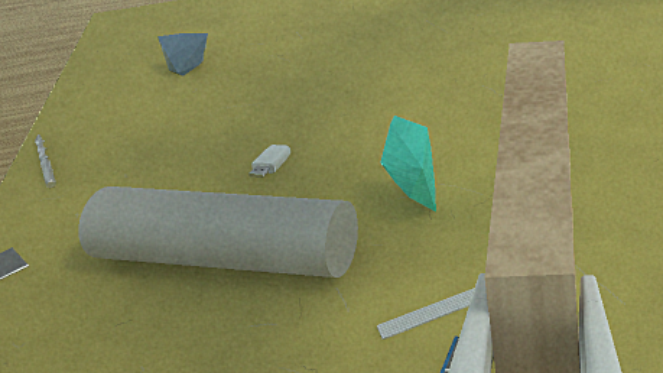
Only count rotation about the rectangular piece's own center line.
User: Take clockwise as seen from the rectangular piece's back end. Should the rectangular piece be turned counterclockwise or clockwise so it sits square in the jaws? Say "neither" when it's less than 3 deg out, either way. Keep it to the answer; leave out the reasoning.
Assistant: Clockwise

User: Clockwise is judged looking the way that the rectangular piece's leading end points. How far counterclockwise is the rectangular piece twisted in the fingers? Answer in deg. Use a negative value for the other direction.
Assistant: 4
